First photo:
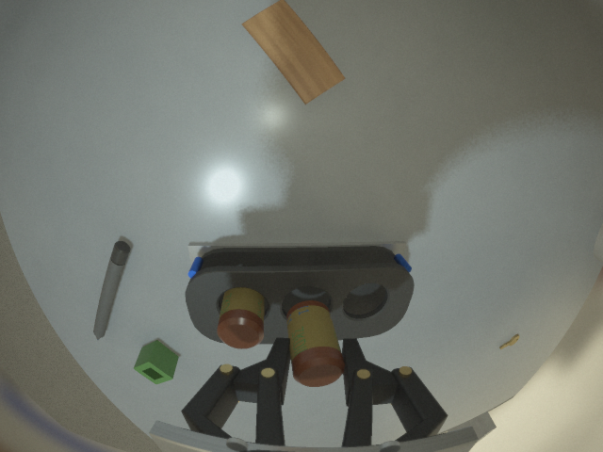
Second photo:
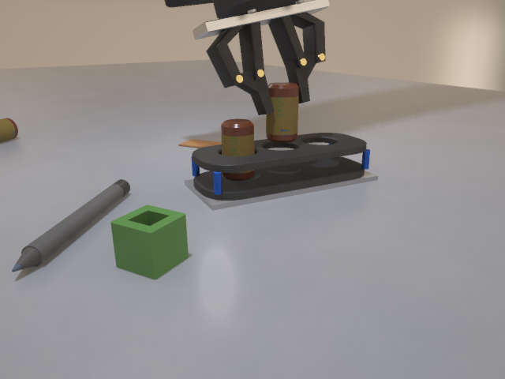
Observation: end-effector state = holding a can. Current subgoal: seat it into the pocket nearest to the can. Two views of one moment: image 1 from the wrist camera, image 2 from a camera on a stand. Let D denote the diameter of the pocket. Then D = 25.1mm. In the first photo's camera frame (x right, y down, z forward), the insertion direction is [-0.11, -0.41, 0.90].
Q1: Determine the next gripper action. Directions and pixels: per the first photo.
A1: It's lined up and straight, so guide it straight in.

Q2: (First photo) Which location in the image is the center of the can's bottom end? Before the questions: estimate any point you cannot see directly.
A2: (307, 313)

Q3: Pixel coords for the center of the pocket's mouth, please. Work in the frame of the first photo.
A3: (306, 307)

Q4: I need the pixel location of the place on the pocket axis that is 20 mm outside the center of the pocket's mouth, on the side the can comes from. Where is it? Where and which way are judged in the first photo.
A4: (312, 336)

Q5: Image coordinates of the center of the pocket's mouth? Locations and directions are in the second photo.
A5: (280, 145)

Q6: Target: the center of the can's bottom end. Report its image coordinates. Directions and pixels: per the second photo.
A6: (281, 140)

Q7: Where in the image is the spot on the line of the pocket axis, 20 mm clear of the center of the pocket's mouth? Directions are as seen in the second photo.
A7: (281, 116)

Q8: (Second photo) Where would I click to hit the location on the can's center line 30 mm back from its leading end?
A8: (282, 94)

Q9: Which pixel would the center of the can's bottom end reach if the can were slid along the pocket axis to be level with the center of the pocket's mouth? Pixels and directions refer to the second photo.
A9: (281, 145)

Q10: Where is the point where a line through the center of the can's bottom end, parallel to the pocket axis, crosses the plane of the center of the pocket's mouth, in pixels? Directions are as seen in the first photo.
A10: (306, 308)

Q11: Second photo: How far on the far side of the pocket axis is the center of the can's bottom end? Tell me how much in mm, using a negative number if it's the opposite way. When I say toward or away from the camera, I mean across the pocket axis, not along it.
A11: -1

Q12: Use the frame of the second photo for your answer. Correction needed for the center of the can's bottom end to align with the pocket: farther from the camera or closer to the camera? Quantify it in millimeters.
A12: farther, 1 mm

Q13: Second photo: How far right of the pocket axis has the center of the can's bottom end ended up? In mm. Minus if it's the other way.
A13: 1
